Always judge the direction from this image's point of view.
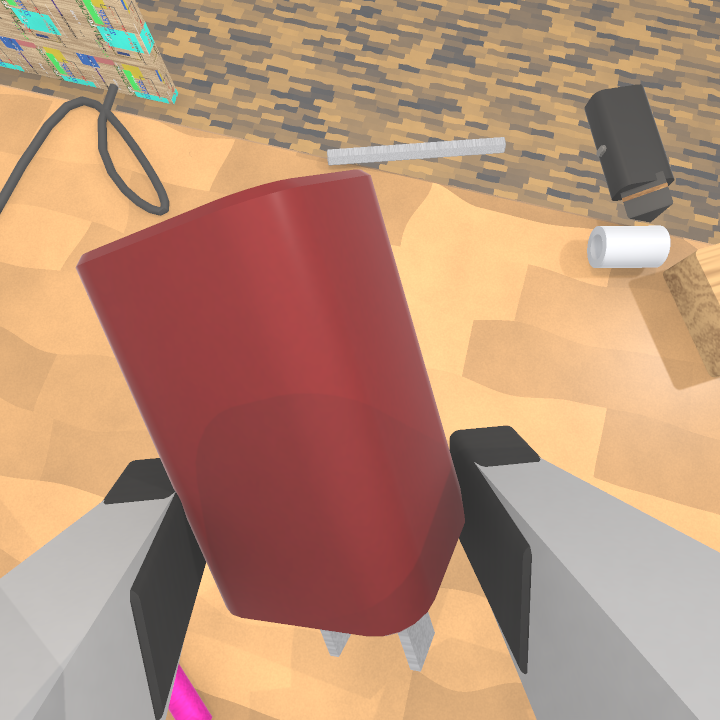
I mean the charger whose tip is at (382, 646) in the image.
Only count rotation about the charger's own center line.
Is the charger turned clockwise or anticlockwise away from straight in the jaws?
clockwise
